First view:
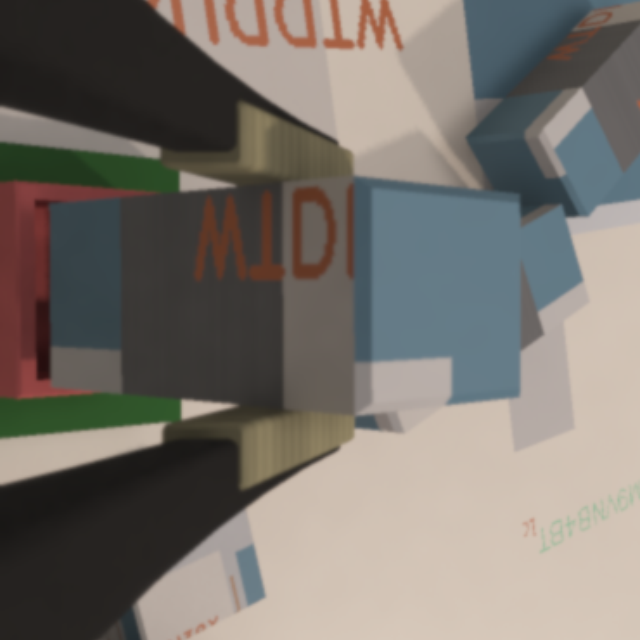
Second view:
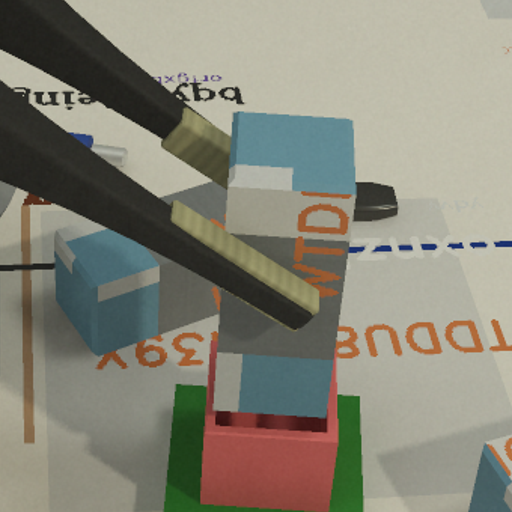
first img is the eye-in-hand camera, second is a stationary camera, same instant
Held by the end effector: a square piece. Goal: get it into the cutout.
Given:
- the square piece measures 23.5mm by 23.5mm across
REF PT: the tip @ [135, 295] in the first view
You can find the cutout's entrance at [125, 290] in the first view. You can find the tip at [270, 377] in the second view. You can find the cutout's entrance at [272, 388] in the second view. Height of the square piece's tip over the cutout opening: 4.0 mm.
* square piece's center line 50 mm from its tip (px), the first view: [378, 295]
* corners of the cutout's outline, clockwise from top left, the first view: [34, 199], [203, 210], [204, 370], [36, 380]
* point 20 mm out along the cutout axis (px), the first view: [207, 290]
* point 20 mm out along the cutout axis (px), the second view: [278, 321]
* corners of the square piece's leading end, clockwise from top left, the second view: [223, 340], [319, 346], [319, 417], [218, 410]
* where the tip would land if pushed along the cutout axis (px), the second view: [268, 390]
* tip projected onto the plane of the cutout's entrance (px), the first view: [119, 295]
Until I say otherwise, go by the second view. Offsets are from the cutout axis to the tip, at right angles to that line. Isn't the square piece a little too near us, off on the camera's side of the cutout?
Yes
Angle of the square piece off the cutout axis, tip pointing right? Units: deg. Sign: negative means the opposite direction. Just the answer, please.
0
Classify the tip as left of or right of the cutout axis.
left
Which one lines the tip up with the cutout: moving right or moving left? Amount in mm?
right, 0.7 mm
